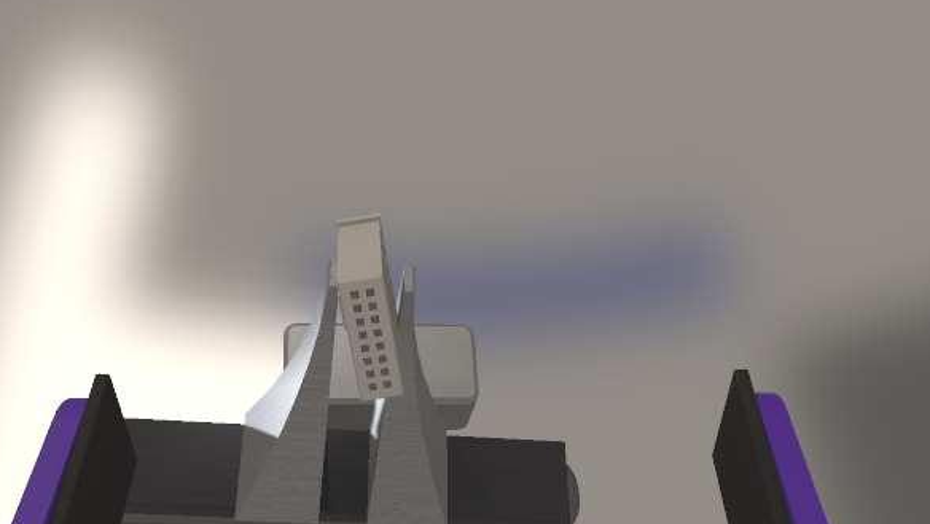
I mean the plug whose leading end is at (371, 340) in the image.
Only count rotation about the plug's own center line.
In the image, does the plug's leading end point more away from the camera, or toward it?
toward
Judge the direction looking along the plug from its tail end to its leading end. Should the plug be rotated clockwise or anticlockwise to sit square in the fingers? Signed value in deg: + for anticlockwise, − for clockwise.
+14
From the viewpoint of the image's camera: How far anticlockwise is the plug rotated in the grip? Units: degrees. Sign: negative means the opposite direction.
+14
